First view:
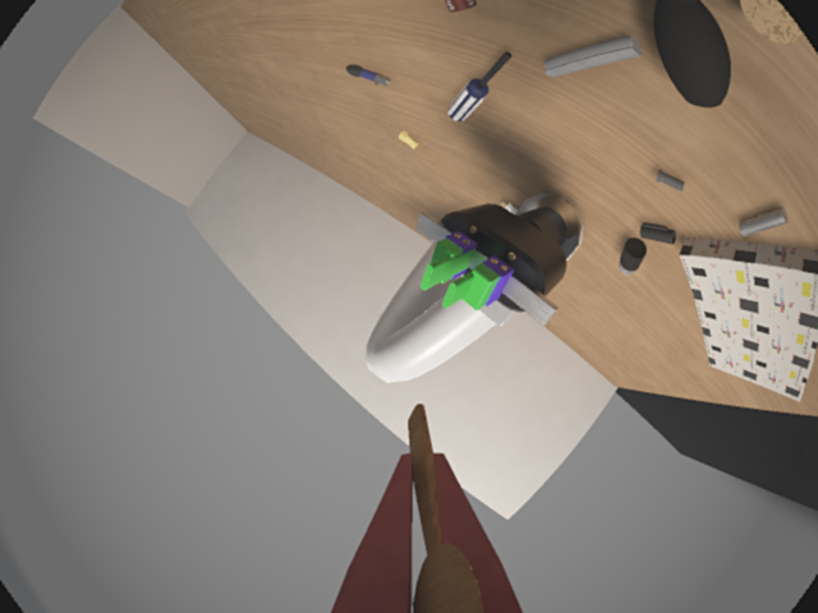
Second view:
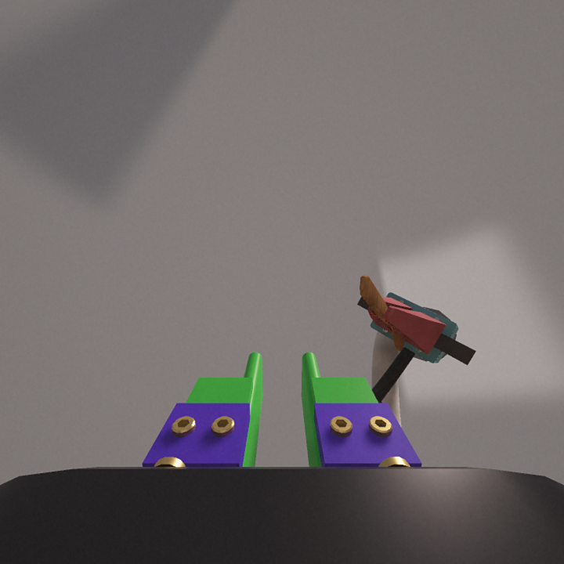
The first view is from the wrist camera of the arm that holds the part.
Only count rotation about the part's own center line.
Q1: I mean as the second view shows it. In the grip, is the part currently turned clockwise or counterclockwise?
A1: counterclockwise
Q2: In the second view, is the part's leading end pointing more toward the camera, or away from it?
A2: toward
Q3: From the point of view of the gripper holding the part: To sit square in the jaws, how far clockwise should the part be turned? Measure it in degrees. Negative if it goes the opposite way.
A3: -28
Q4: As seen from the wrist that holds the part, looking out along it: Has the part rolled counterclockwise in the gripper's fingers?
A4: no
